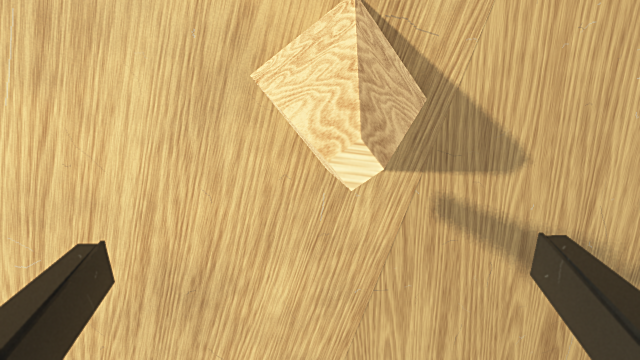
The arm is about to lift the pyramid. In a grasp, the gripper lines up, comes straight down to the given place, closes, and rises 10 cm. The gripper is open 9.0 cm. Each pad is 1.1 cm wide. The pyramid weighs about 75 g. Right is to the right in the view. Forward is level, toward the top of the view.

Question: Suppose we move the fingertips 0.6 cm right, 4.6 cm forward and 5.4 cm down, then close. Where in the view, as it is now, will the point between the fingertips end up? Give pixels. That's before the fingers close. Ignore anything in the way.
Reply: [343, 10]

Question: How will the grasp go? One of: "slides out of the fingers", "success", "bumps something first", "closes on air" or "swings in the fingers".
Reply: closes on air

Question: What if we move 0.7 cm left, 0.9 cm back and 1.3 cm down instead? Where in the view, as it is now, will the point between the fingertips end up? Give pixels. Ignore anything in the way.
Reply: [293, 256]

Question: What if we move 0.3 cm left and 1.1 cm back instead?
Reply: [308, 298]

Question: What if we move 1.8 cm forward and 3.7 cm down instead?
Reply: [320, 126]

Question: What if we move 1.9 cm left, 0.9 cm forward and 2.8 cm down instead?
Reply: [248, 168]

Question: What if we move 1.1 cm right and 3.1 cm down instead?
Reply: [361, 193]

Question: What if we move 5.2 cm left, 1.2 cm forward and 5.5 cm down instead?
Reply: [154, 125]

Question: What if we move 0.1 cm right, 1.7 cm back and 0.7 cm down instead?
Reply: [324, 302]
